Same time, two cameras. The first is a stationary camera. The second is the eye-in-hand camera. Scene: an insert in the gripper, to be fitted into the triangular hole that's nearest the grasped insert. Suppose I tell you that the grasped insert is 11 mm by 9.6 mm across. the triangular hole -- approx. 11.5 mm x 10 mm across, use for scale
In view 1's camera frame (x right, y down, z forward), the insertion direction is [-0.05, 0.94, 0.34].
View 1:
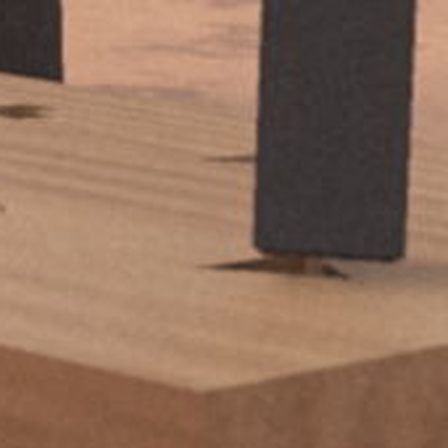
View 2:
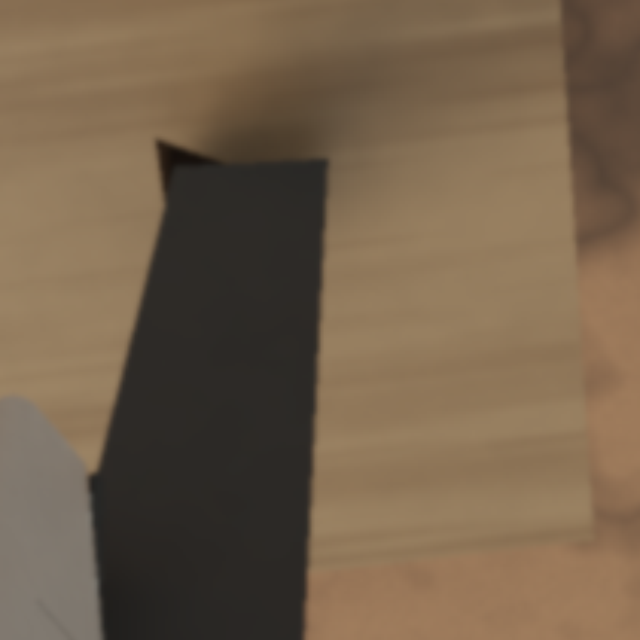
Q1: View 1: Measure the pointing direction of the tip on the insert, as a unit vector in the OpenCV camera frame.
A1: [-0.07, 0.98, 0.17]
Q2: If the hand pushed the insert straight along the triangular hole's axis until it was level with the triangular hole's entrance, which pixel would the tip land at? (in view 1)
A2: (317, 272)
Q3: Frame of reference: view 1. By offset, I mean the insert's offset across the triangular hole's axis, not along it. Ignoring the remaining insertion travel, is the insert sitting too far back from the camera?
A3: No.
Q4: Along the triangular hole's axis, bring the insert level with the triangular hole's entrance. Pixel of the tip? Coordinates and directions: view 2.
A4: (254, 196)
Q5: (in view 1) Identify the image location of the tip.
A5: (317, 258)
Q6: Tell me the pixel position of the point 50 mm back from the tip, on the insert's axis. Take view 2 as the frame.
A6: (207, 542)
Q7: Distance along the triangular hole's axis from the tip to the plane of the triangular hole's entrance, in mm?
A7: 1 mm
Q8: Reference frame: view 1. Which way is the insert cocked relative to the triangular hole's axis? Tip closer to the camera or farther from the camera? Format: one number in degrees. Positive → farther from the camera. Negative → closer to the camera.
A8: -10
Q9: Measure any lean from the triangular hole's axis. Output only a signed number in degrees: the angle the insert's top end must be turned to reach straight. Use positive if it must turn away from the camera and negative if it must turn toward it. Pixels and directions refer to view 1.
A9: -10
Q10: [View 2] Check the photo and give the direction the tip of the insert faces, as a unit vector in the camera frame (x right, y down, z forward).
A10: [0.10, -0.26, 0.96]
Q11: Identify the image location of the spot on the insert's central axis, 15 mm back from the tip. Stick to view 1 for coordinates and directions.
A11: (326, 40)
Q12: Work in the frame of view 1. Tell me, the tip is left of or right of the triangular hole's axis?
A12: Right
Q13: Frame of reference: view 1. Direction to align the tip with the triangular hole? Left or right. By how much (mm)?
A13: Left, 2 mm
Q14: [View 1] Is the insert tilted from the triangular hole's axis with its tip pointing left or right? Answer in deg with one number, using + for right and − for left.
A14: -2
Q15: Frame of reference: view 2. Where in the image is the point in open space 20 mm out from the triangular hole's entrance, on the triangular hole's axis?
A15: (222, 348)
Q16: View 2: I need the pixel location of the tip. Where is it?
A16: (255, 202)
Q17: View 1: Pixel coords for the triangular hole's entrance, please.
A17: (283, 265)
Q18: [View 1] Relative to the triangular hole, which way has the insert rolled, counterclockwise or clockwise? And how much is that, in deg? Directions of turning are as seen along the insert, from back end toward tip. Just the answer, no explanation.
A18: Counterclockwise, 28°
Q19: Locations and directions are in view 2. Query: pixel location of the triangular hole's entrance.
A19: (210, 202)
